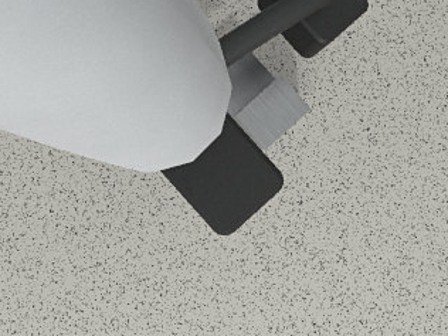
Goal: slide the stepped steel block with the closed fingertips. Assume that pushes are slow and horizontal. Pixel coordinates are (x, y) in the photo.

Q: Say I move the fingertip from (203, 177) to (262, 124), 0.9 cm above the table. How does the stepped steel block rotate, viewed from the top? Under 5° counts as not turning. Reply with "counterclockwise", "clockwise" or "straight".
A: counterclockwise
